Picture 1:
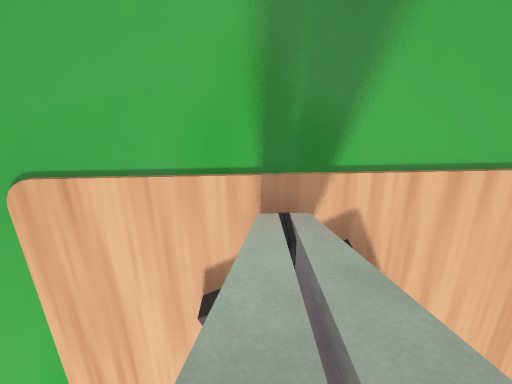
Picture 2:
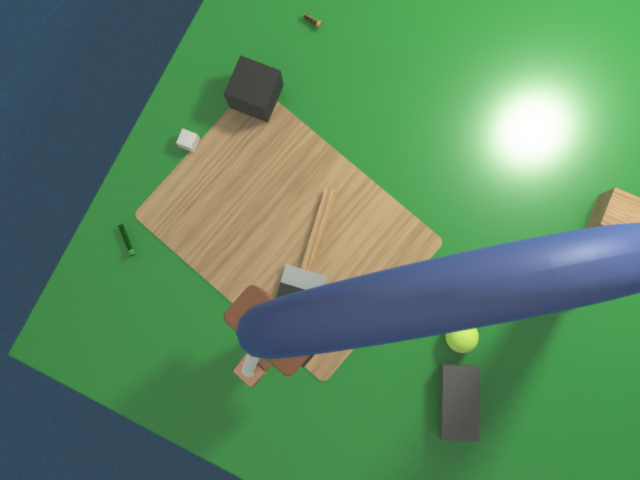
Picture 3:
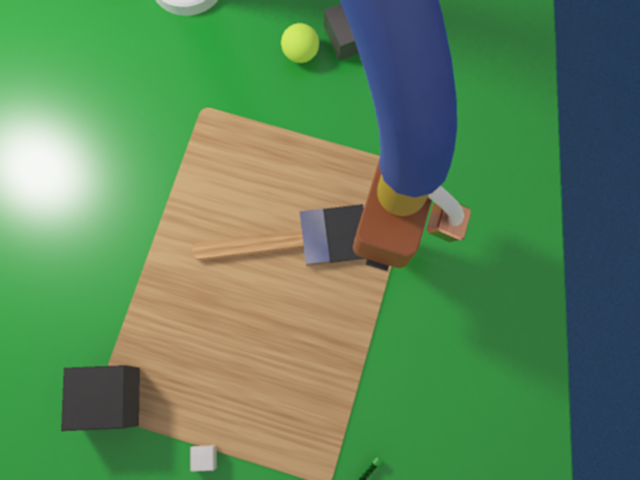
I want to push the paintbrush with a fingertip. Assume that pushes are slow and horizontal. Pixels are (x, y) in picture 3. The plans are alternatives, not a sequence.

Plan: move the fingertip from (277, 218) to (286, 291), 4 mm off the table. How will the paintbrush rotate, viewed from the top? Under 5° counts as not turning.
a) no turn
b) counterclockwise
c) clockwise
b

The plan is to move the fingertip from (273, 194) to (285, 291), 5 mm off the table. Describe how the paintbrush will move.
It slides, and turns counterclockwise by about 45° (seen from above).

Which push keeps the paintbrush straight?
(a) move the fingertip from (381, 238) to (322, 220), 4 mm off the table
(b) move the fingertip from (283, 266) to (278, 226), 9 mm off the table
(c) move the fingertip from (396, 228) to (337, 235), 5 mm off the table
(c)

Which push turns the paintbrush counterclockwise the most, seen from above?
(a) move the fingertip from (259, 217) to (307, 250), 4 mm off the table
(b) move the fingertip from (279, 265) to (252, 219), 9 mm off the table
(a)
